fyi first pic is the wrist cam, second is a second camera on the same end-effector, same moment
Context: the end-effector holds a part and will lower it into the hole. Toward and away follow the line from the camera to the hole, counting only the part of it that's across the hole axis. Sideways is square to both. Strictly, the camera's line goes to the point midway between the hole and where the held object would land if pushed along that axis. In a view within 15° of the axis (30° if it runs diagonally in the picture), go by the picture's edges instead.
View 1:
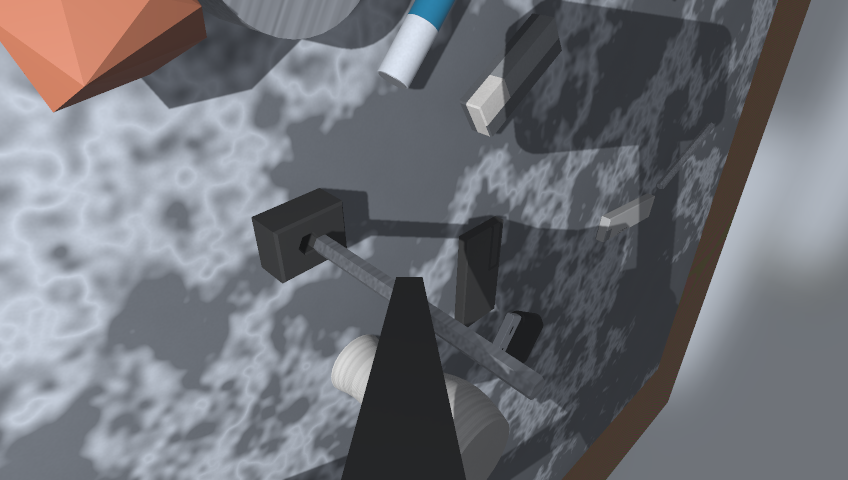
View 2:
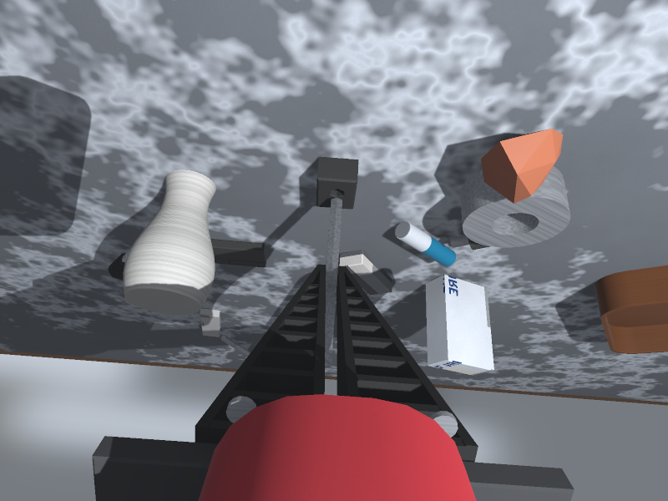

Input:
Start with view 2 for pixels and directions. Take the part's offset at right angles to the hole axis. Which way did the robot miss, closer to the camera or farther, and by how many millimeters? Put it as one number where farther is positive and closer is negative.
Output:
+2.4 mm

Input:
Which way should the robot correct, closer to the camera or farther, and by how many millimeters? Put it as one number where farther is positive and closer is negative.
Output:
-2.4 mm

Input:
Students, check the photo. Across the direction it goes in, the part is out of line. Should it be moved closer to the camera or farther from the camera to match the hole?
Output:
Closer
